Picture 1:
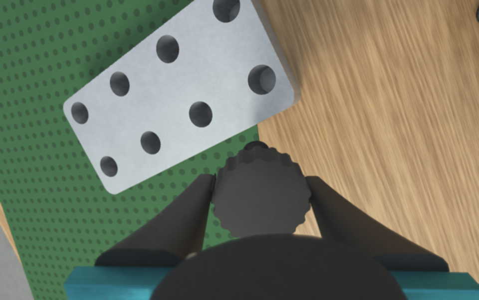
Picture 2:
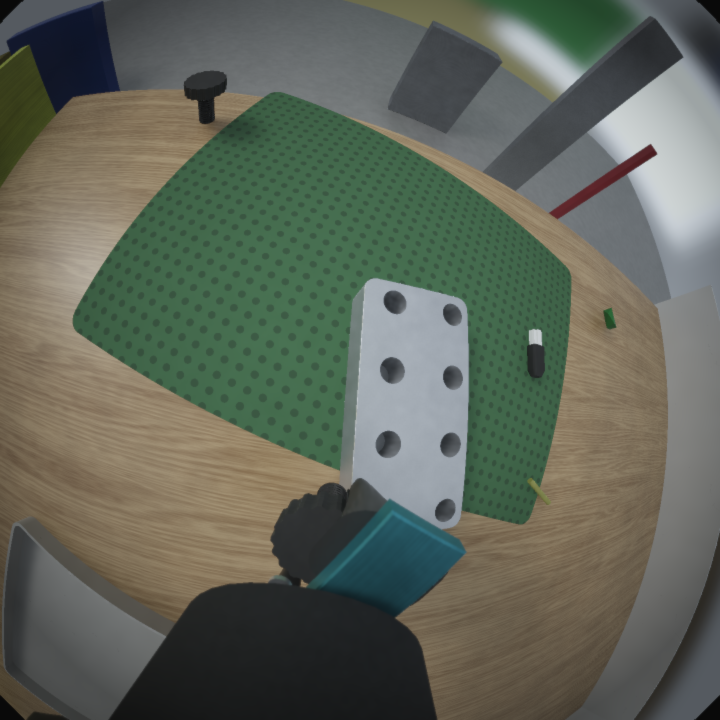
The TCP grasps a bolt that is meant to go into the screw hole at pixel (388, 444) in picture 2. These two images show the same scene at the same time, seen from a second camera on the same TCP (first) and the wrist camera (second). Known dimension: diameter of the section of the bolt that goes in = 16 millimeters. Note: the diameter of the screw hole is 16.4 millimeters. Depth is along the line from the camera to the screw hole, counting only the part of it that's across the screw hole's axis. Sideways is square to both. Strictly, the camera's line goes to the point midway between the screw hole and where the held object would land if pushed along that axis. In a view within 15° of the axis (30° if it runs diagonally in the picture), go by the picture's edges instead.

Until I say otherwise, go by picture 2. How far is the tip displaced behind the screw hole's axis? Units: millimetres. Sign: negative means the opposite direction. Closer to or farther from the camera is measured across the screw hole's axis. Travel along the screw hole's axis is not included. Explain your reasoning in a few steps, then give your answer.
Picture 2: tip at [332, 495], screw hole at [388, 444]
Picture 1: tip at [256, 153], screw hole at [200, 114]
Let g be the gap along the axis, d the offset away from picture 2's camera, and s the offset downward in picture 2
s ≈ 39.3 mm
In picture 2 it looks -22.0 mm out along the axis: 0.4 g + 0.88 d - 0.25 s = -22.0
In picture 1 it looks -24.0 mm out along the axis: 0.47 g - 0.17 d - 0.86 s = -24.0
Solving: g = 13.6 mm, d = -20.0 mm
So: -20.0
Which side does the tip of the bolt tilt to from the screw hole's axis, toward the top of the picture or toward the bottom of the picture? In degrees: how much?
18 degrees up
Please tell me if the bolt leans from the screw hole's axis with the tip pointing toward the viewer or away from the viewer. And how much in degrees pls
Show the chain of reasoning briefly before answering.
Tip at [332, 495]
30 mm back along its center line: [326, 524]
If it were straight, that would be at [348, 512]
The difference has a component of 11.3 px toward the viewer
At about 2.23 px/mm, that's 11.3 / 2.23 = 5.1 mm
Its tail end leans asin(5.1 / 30) = 10° that way, so its tip points away from the viewer
So: 10 degrees away
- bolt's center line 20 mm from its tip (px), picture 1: [258, 169]
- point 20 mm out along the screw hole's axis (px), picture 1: [183, 118]
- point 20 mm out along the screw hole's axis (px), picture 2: [403, 447]
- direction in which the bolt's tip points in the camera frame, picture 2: [0.00, 0.00, 1.00]
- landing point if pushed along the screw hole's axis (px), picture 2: [326, 489]
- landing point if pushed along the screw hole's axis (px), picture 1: [262, 147]
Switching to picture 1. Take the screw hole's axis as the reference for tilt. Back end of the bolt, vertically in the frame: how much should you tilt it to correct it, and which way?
16°, up
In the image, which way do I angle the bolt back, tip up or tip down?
Tip down
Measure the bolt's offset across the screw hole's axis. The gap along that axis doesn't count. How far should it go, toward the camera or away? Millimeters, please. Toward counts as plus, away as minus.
-28.5 mm
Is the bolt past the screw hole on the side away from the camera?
No
